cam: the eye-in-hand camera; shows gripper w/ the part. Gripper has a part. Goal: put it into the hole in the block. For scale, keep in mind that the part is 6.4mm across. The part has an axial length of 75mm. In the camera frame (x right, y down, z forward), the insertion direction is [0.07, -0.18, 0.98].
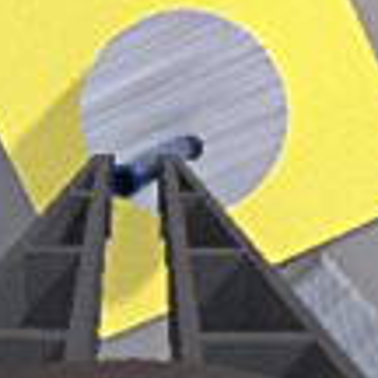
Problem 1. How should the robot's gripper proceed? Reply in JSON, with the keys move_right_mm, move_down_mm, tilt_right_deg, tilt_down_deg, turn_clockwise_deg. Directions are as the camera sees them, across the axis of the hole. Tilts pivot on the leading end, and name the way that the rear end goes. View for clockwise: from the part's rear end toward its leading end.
{"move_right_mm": 2.7, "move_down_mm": 0.2, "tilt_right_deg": 5, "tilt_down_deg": 5, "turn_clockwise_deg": 0}
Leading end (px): [180, 147]
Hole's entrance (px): [190, 148]
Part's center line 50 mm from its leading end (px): [146, 167]
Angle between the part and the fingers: 16.0°
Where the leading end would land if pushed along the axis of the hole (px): [180, 147]
